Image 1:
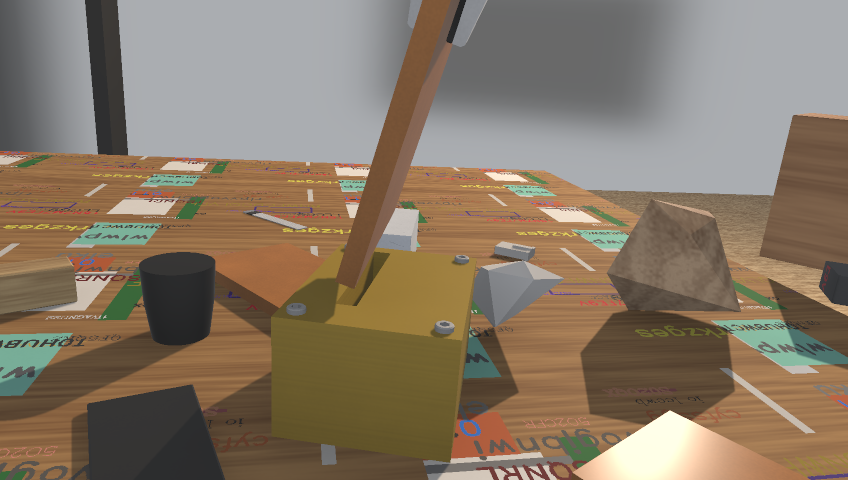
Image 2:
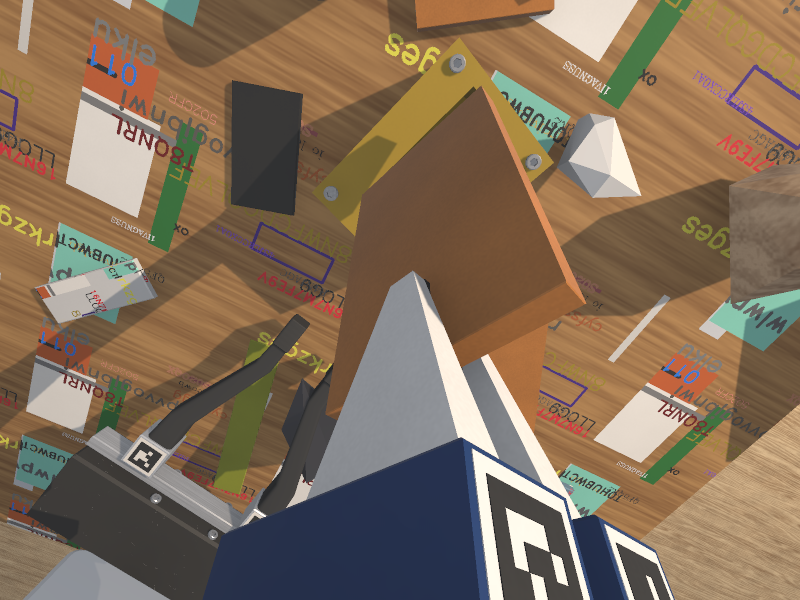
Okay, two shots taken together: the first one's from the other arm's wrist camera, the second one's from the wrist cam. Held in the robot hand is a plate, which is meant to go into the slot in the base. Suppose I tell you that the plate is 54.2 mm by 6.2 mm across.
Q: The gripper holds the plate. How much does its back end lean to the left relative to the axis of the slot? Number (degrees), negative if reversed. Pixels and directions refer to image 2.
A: -2
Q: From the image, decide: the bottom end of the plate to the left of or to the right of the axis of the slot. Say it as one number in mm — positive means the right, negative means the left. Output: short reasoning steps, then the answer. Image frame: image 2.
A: Tip at [421, 151], slot at [421, 150]
Gap along the axis ≈ 11.8 mm
Pushed straight in, it lands at [421, 150]
Its miss has a component of 0.1 px to the right
Scale that way ≈ 2.69 px/mm
Offset = 0.1 / 2.69 = 0.0 mm
So: 0.0
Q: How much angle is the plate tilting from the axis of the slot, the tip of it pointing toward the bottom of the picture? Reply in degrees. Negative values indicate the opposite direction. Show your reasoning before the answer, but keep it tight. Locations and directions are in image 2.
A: Tip at [421, 151]
50 mm back along its center line: [426, 235]
If it were straight, that would be at [422, 161]
The difference has a component of 76.0 px toward the bottom of the picture
At about 4.23 px/mm, that's 76.0 / 4.23 = 18.0 mm
Its back end leans asin(18.0 / 50) = 21° that way, so its tip points toward the top of the picture
So: -21
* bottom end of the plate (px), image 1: [367, 242]
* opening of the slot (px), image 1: [366, 275]
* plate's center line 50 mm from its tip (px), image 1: [412, 109]
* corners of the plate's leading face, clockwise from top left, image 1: [379, 205], [394, 211], [354, 289], [334, 282]
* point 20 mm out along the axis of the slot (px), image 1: [368, 219]
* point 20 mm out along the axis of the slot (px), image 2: [421, 152]
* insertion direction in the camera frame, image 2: [0.05, -0.39, 0.92]
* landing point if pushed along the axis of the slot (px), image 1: [366, 275]
